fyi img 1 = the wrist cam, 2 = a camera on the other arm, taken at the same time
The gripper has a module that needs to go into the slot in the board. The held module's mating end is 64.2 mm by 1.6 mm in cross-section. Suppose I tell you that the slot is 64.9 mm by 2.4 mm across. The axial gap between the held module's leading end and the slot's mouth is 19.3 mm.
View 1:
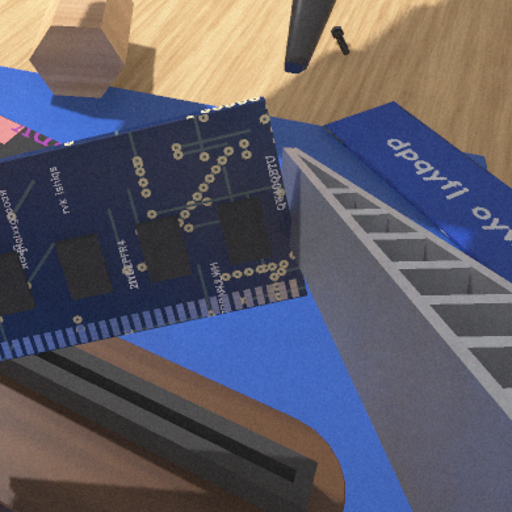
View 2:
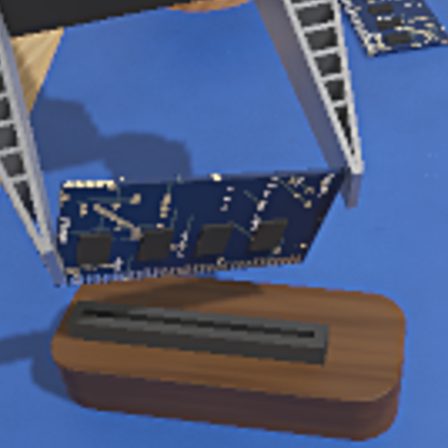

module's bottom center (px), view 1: [128, 331]
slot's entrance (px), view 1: [127, 394]
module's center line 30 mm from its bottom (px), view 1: [84, 184]
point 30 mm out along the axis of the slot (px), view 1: [130, 292]
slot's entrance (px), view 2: [195, 323]
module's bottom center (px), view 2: [185, 272]
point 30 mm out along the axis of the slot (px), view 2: [178, 240]
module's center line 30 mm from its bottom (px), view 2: [207, 198]
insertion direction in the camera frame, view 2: [0.05, 0.69, 0.72]
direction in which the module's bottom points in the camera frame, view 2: [-0.28, 0.51, 0.81]
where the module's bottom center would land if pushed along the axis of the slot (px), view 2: [196, 323]
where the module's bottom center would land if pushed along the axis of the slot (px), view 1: [126, 394]
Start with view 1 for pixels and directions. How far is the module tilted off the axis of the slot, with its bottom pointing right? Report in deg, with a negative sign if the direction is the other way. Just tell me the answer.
+16
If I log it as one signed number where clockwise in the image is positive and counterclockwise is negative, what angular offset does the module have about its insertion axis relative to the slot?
-29°
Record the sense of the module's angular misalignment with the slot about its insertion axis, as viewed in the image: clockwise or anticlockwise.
anticlockwise
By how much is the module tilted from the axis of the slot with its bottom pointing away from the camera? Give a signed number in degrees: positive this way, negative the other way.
-16
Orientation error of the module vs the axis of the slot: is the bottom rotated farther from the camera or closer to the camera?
closer
